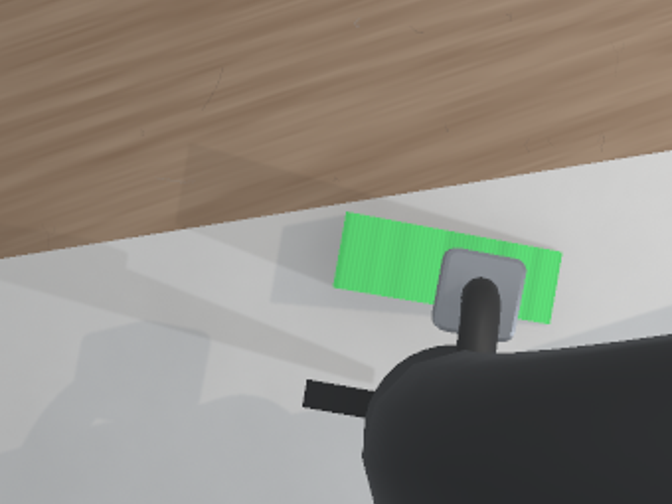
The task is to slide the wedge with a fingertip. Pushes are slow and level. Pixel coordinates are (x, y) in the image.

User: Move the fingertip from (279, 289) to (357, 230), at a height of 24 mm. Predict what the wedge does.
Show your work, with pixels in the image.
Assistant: In the image, it goes mostly right.
The center of mass is at (418, 263).
The push's line passes above the center of mass.
Pushing right, above the center of mass, turns it clockwise.
Answer: It slides, and turns clockwise by about 15° (seen from above).
